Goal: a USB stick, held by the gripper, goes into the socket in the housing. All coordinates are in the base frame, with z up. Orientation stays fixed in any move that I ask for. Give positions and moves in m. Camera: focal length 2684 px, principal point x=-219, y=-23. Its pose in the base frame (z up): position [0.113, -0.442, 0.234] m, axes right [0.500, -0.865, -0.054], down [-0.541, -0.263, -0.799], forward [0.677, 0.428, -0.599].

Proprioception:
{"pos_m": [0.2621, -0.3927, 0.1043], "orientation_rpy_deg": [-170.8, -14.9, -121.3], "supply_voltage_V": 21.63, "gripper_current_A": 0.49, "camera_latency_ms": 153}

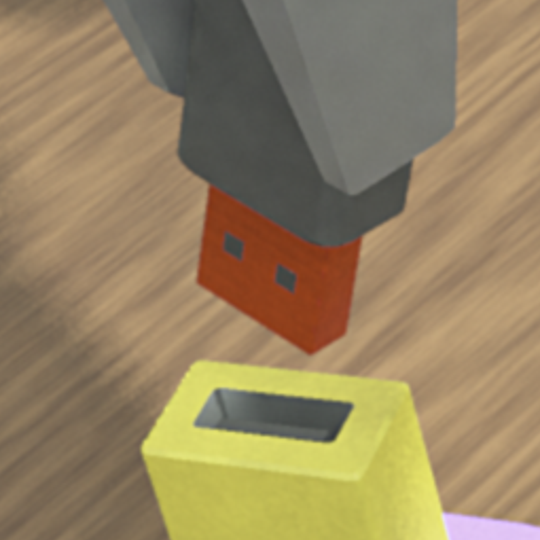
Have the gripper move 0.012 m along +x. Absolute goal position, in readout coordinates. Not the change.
[0.2741, -0.3927, 0.1043]
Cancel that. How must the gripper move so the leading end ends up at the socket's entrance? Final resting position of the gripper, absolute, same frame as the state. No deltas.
[0.2623, -0.3936, 0.0928]
